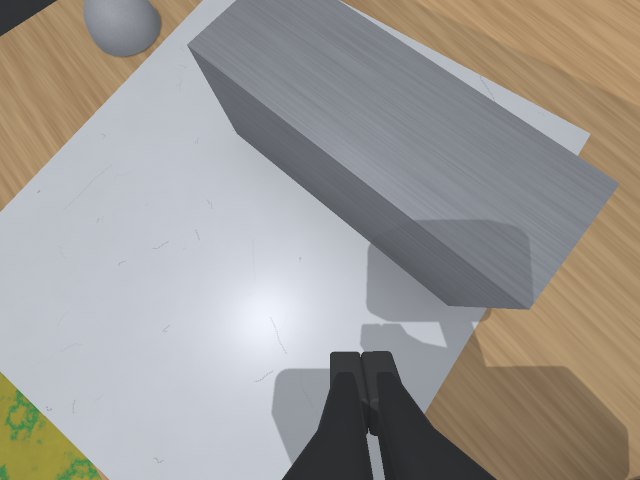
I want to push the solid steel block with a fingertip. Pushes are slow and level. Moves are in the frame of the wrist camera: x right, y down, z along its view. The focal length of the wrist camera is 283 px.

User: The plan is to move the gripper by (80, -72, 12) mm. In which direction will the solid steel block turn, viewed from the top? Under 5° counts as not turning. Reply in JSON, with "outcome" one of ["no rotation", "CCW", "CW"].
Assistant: {"outcome": "CCW"}
